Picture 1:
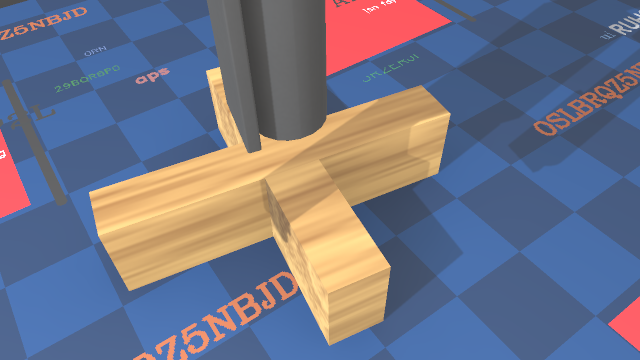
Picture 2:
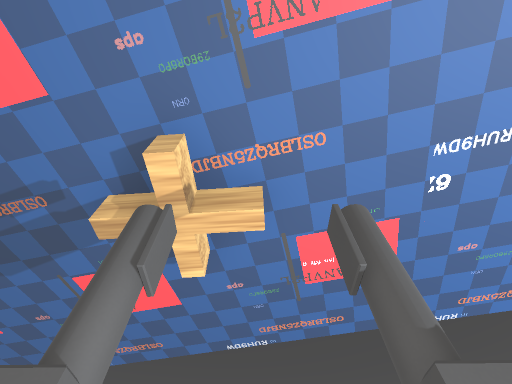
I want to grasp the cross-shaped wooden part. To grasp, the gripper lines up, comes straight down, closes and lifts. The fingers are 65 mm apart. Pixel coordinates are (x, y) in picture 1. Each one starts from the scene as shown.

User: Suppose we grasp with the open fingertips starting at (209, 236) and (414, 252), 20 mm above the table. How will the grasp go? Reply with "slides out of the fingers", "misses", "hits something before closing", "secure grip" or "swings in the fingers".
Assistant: hits something before closing

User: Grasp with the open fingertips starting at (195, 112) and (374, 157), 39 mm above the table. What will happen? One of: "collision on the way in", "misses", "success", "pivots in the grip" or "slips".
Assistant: misses

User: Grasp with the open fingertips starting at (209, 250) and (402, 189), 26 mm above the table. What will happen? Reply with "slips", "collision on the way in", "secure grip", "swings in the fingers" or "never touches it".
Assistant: secure grip

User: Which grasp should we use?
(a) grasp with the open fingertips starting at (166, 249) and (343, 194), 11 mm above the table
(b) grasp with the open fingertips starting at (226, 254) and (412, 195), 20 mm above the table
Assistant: (b)

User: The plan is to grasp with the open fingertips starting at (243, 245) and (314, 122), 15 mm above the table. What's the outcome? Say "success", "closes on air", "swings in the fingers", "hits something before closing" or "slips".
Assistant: success

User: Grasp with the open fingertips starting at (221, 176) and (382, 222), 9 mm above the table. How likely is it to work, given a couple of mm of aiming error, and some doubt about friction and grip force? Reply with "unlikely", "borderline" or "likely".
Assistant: likely

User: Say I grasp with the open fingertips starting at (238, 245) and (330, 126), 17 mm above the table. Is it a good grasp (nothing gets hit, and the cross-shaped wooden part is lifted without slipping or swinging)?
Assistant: Yes

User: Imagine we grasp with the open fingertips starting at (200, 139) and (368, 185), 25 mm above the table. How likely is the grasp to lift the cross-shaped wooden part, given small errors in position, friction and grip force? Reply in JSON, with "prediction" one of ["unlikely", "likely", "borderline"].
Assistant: {"prediction": "likely"}
